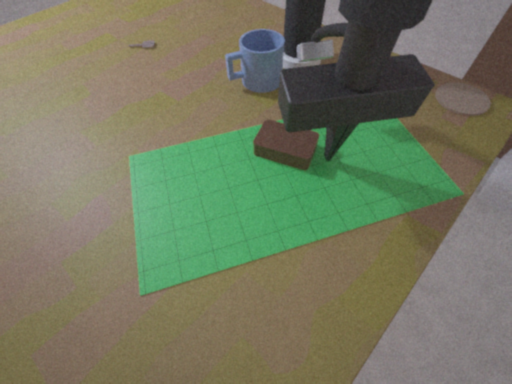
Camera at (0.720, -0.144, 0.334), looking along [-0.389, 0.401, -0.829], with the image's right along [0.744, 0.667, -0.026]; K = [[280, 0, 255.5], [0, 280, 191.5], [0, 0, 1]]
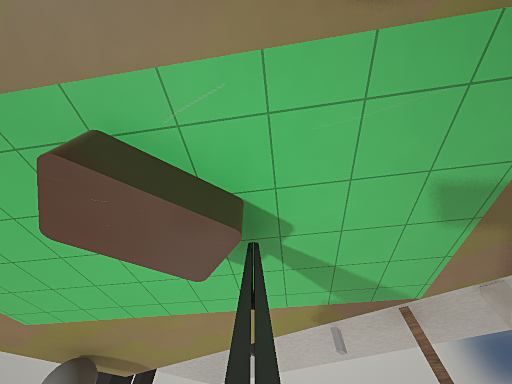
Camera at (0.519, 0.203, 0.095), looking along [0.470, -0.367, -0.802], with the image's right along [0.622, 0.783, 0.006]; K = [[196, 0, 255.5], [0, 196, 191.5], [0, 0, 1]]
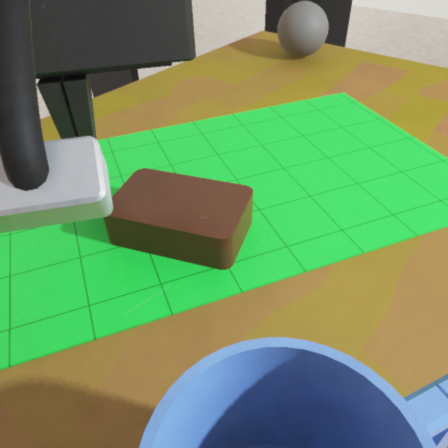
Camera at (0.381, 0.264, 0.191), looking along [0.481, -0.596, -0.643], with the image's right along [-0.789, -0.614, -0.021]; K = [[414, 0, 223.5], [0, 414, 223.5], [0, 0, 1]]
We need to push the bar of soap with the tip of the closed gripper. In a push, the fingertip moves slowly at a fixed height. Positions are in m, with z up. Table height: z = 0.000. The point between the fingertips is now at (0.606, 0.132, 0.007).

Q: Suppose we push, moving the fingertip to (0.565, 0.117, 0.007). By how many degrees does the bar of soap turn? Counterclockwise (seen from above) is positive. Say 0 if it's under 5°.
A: 0
